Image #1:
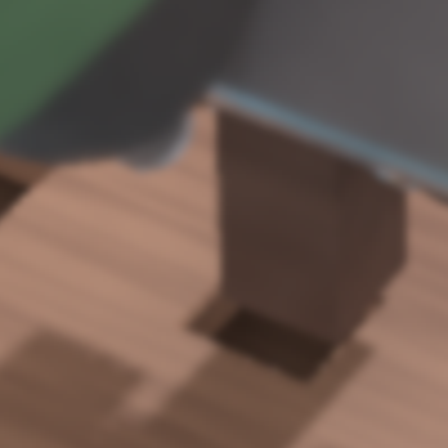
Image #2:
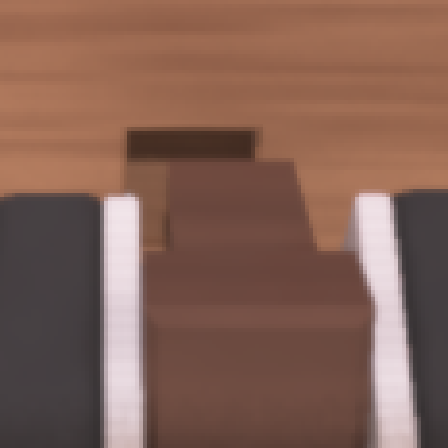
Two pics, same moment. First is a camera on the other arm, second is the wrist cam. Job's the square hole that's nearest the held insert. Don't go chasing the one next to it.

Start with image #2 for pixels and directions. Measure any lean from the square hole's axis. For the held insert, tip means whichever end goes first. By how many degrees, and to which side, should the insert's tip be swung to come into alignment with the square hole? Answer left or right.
1.8 degrees, left
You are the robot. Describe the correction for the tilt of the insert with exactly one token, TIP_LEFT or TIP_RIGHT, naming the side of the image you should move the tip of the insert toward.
TIP_LEFT
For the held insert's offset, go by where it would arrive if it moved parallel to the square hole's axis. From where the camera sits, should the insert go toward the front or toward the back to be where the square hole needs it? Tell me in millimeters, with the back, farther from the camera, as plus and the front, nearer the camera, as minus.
-1.2 mm
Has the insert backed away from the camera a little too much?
Yes
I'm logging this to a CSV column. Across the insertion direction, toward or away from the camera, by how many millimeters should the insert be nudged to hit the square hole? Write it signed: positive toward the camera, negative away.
1.2
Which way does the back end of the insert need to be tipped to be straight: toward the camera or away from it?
The back end needs to be tipped toward the camera.
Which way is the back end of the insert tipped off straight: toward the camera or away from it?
The back end is tipped away from the camera.
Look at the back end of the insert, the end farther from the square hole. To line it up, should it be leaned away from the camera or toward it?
Toward it
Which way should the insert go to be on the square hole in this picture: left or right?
left
